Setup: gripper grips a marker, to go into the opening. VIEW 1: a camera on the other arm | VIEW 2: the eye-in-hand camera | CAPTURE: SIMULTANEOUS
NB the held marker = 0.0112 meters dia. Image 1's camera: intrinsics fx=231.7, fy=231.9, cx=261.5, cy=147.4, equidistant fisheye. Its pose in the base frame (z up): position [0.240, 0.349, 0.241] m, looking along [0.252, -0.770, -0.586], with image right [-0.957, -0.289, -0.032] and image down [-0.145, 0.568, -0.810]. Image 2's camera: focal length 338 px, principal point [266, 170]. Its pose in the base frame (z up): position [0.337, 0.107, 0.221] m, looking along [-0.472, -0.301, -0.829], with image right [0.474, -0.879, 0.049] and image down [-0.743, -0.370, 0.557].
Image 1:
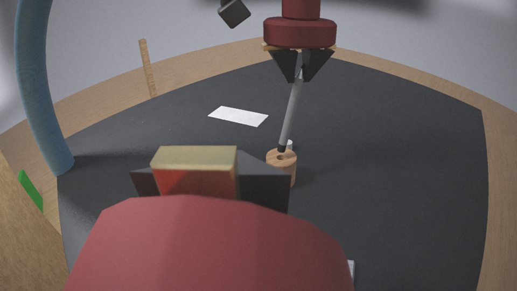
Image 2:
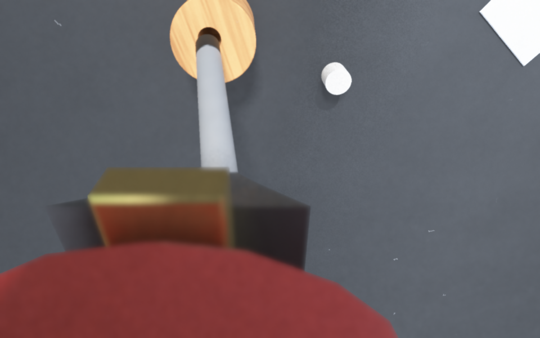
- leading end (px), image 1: [280, 151]
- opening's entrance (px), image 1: [280, 157]
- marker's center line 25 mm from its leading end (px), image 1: [285, 134]
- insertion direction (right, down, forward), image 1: [0.03, 0.81, 0.59]
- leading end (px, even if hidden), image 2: [207, 44]
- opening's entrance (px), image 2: [209, 39]
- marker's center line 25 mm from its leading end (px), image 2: [210, 74]
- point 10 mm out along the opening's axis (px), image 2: [207, 44]
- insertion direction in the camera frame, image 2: [-0.05, -0.56, 0.83]
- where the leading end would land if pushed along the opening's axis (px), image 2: [209, 39]
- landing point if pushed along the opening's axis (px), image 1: [280, 157]
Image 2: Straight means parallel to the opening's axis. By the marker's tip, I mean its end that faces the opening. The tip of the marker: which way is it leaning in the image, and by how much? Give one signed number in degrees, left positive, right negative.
7°
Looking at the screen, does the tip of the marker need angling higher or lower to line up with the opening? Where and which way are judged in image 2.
Lower
